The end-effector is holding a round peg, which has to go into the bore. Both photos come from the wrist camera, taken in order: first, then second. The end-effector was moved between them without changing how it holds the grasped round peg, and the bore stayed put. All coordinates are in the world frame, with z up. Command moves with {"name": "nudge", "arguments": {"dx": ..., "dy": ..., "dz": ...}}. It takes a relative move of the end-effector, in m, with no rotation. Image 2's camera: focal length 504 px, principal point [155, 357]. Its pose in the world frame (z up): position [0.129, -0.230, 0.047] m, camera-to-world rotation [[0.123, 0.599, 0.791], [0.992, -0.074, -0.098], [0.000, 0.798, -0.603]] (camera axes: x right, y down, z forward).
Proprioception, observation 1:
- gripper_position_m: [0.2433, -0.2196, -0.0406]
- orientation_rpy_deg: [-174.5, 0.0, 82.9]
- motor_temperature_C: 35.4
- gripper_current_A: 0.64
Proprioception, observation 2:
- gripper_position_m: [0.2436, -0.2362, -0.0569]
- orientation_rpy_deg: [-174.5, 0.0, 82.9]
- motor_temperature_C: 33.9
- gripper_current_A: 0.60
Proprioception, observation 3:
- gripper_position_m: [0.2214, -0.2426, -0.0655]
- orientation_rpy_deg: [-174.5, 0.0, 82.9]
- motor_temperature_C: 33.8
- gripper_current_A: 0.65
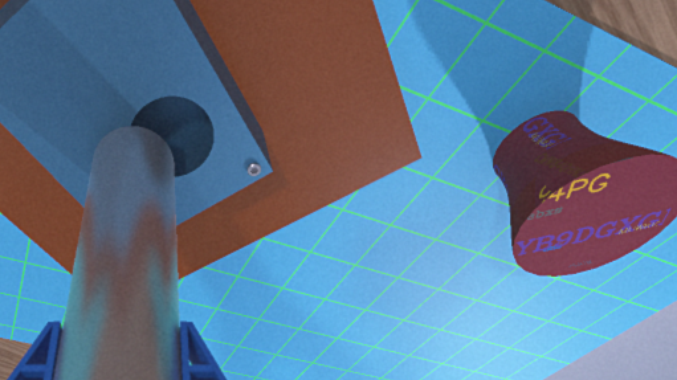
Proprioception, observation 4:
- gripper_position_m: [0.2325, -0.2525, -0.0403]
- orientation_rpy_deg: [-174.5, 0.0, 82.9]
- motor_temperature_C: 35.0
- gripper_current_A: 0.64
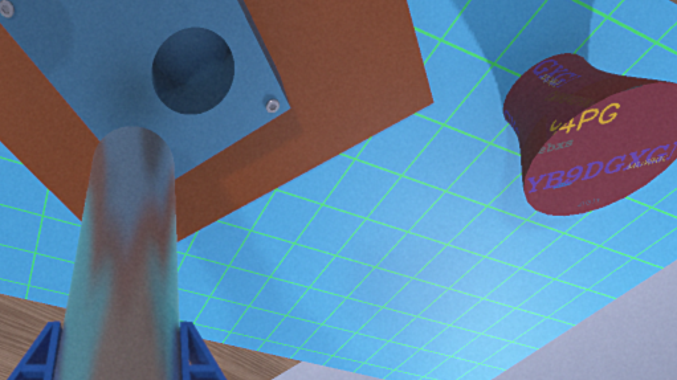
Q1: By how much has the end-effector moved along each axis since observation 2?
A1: [-0.0111, -0.0163, 0.0166]

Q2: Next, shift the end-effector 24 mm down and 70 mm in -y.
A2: {"name": "nudge", "arguments": {"dx": 0.0000, "dy": -0.0700, "dz": -0.0240}}
